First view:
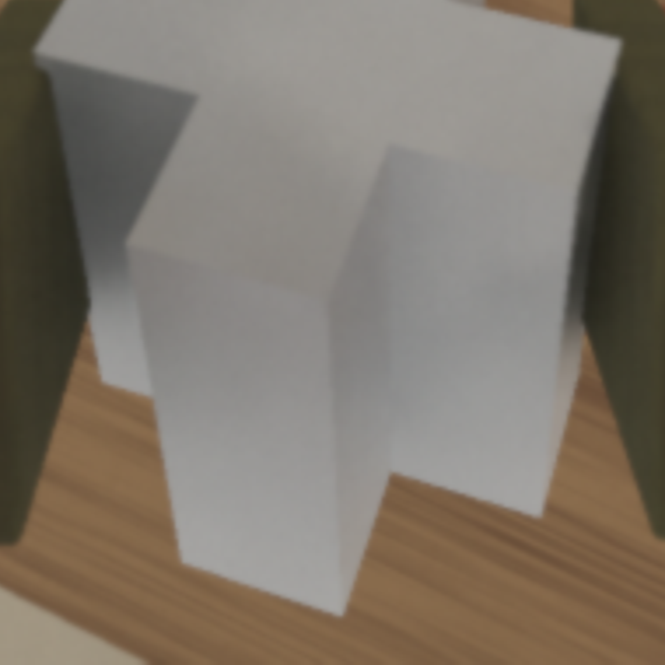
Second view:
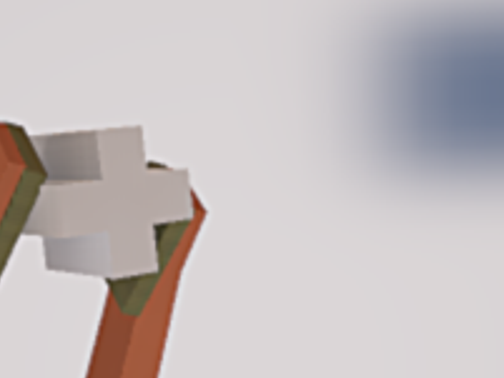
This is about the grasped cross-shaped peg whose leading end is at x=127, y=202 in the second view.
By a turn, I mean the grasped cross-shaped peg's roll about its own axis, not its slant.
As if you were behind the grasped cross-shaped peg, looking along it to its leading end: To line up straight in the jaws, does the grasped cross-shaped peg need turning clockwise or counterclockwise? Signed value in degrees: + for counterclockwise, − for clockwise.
19

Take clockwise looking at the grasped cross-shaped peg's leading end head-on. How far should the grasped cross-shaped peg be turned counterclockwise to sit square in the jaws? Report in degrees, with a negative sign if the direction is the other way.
-19

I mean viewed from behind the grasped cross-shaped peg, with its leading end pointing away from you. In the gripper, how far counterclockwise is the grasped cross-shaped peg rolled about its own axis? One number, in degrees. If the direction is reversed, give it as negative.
-19

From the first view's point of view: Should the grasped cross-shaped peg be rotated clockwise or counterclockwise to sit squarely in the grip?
Counterclockwise
